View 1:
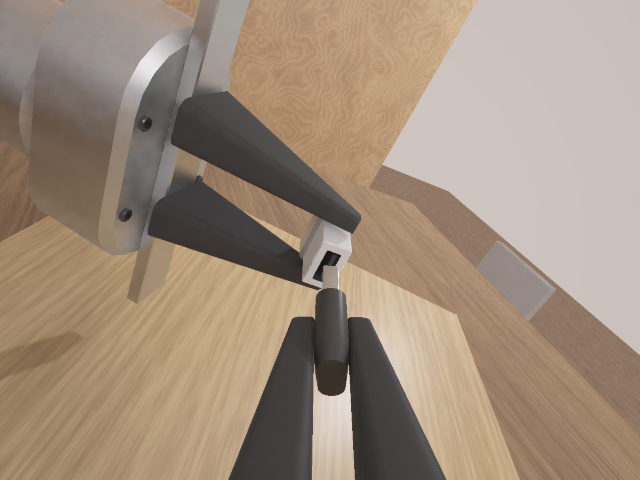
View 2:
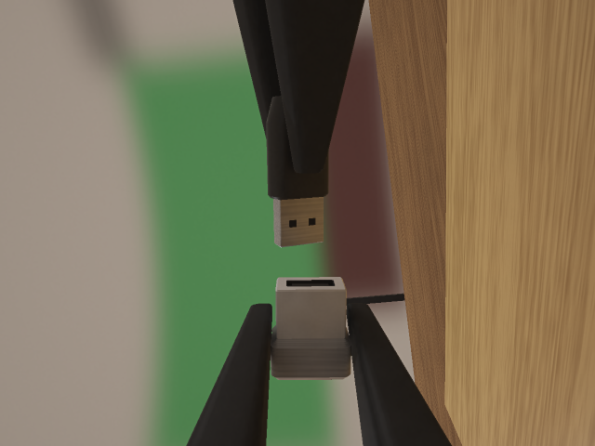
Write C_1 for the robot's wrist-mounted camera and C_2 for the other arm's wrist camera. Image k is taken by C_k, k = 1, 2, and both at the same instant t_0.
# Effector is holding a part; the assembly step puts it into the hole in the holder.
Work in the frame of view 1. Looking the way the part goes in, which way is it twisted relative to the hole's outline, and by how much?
Counterclockwise, 24°
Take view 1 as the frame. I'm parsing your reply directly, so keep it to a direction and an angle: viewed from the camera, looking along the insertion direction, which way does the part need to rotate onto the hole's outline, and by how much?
clockwise 24°
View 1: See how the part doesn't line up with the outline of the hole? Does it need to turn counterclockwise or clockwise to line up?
clockwise
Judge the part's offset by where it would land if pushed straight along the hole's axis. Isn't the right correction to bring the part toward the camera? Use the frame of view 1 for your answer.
No
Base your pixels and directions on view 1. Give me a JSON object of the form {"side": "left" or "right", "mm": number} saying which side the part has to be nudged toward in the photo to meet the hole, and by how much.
{"side": "left", "mm": 1.2}
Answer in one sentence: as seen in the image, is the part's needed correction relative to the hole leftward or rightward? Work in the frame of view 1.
Its needed correction is leftward.
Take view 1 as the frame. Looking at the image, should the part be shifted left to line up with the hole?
Yes
